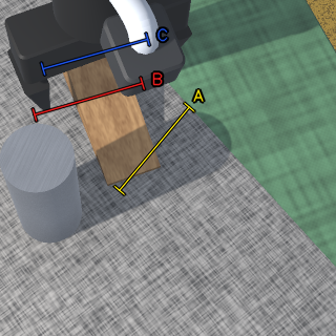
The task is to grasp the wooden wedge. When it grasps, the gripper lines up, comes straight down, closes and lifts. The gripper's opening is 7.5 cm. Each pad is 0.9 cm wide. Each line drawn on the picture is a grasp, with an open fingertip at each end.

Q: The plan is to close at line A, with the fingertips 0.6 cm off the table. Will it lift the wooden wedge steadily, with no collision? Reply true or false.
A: false
